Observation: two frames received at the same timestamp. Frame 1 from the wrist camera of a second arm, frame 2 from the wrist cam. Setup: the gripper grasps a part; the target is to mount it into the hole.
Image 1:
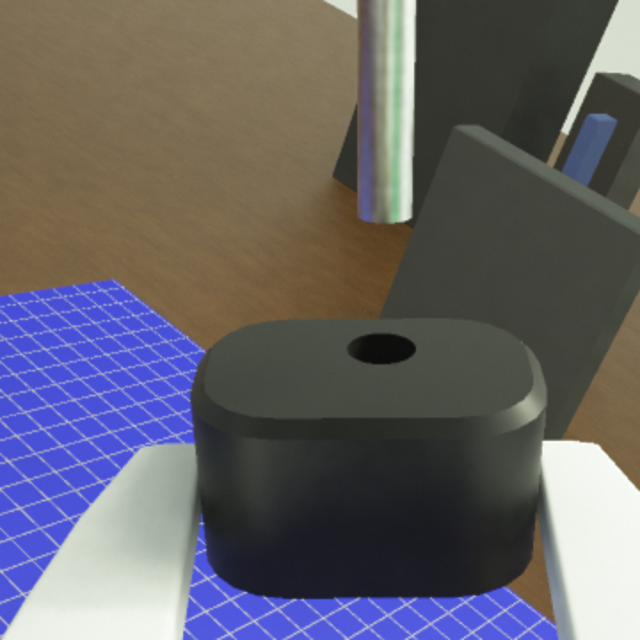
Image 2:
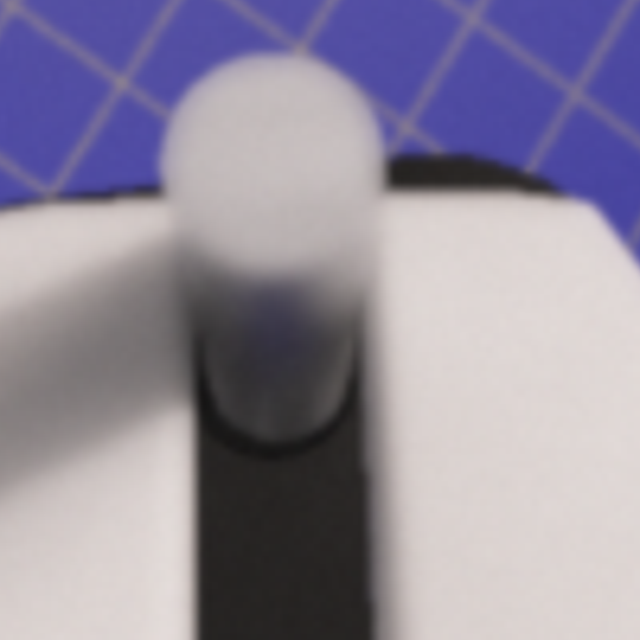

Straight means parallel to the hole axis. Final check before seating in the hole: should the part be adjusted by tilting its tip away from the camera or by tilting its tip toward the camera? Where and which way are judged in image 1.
It should be adjusted by tilting its tip 5° away from the camera.

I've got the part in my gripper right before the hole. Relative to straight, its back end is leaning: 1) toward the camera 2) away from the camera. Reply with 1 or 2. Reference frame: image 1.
2
